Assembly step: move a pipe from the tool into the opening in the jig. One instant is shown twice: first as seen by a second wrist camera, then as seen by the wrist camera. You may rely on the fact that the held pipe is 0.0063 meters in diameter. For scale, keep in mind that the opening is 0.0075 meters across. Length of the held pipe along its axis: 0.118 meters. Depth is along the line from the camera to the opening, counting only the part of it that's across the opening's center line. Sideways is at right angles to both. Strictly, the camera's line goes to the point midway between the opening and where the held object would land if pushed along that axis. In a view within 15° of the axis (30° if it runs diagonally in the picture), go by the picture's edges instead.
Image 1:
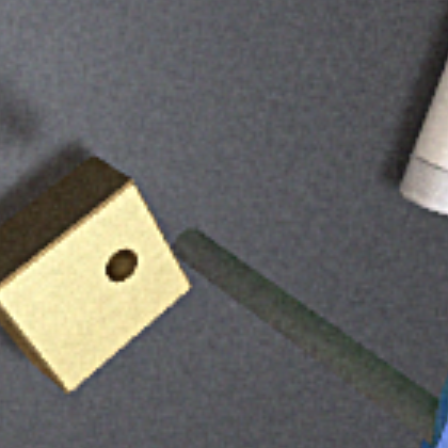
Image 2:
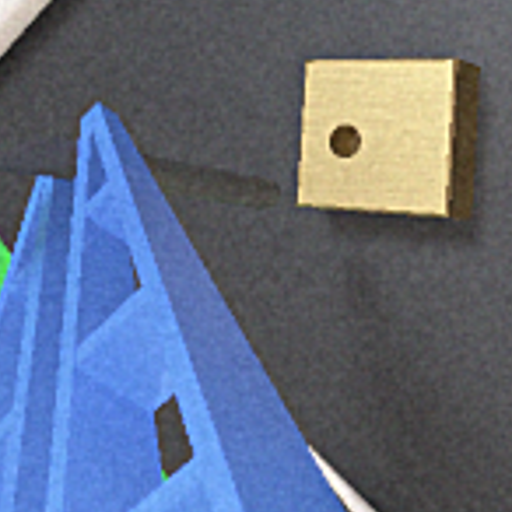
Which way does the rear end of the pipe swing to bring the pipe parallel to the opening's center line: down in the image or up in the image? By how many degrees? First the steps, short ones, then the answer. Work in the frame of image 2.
Tip at (266, 193)
50 mm back along its center line: (130, 170)
If it were straight, that would be at (123, 177)
The difference has a component of 8.2 px up in the image
At about 5.91 px/mm, that's 8.2 / 5.91 = 1.4 mm
Its rear end leans asin(1.4 / 50) = 2° that way, so its tip points down in the image
Final answer: Down, 2°
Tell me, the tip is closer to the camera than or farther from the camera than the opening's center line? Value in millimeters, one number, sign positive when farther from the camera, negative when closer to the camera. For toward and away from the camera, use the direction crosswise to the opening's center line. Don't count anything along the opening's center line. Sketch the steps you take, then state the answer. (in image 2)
Image 2: tip at (266, 193), opening at (344, 141)
Image 1: tip at (187, 243), opening at (121, 265)
Let g be the gap along the axis, d the offset away from image 2's camera, and s the offset downward in image 2
s ≈ 13.4 mm
In image 2 it looks 13.0 mm out along the axis: 0.43 g + 0.9 d - 0.06 s = 13.0
In image 1 it looks 6.8 mm out along the axis: 0.69 g + 0.28 d - 0.67 s = 6.8
Solving: g = 20.6 mm, d = 5.5 mm
Final answer: 5.5
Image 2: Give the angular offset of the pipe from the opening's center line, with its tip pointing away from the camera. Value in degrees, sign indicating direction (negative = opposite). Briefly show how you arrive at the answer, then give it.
If it were straight, the pipe would be seen about 29° from end-on
It's seen about 27° from end-on
Its rear end leans 29 - 27 = 2° closer to the camera, so its tip points farther from the camera
Final answer: 2
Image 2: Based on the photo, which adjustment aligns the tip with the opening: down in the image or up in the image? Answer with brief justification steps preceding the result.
Tip at (266, 193), opening at (344, 141)
Gap along the axis ≈ 20.9 mm
Pushed straight in, it lands at (313, 198)
Its miss has a component of 62.0 px down in the image
Scale that way ≈ 4.63 px/mm
Offset = 62.0 / 4.63 = 13.4 mm
Final answer: Up
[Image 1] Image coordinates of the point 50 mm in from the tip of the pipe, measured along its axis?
(378, 380)
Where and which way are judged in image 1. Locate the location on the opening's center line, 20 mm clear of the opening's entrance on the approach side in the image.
(182, 308)
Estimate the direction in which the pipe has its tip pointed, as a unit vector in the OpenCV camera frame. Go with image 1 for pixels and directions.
[-0.72, -0.45, 0.53]
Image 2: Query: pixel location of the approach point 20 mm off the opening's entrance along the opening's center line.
(302, 132)
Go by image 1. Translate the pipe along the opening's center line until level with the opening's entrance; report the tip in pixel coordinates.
(121, 200)
